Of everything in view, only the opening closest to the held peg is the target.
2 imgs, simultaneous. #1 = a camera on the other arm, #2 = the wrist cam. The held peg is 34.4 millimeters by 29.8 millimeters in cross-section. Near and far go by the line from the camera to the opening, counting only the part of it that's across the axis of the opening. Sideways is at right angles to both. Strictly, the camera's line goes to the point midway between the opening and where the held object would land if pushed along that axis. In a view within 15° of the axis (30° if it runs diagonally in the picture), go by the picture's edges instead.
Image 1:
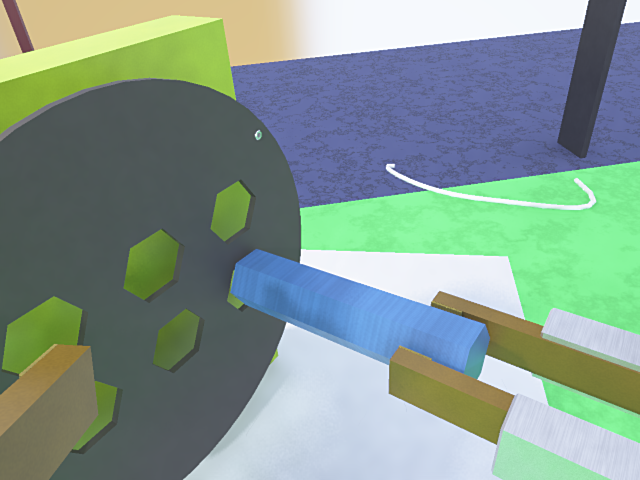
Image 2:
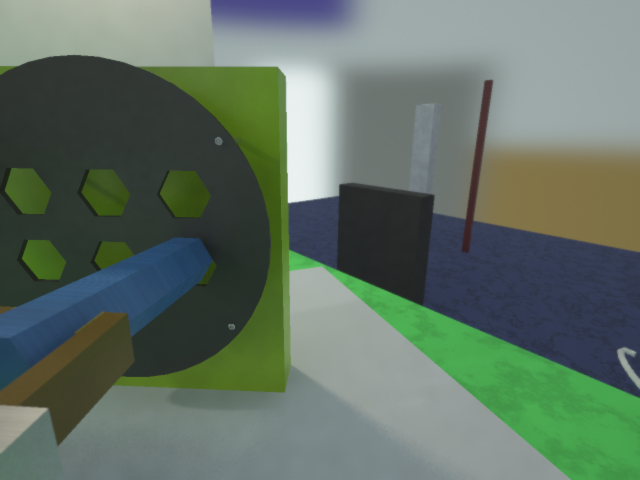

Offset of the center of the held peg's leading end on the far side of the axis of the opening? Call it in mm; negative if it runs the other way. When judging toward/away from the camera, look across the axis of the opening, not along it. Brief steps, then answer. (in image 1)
Image 1: tip at [251, 276], opening at [248, 283]
Image 2: tip at [188, 258], opening at [191, 265]
Let g be the gap along the axis, d the offset away from image 1's camera, and s the offset downward in image 1
s ≈ -4.1 mm
In image 1 it looks 0.1 mm out along the axis: 0.81 g + 0.58 d = 0.1
In image 2 it looks -4.3 mm across the axis (down is positive): 1.0 d = -4.3
Solving: g = 3.2 mm, d = -4.3 mm
Final answer: -4.3
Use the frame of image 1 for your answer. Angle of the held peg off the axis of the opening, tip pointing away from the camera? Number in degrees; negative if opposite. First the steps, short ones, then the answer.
If it were straight, the held peg would be seen about 54° from end-on
It's seen about 50° from end-on
Its rear end leans 54 - 50 = 4° closer to the camera, so its tip points farther from the camera
Final answer: 4
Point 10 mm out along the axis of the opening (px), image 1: [260, 288]
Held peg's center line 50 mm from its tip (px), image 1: [318, 302]
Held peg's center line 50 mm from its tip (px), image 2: [148, 283]
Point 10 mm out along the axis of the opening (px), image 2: [185, 270]
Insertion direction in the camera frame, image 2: [0.05, -0.29, 0.96]
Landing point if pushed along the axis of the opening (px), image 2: [190, 257]
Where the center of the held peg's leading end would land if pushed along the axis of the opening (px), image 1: [246, 275]
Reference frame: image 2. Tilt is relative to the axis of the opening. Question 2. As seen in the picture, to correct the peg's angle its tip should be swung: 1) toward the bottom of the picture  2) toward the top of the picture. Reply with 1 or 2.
2
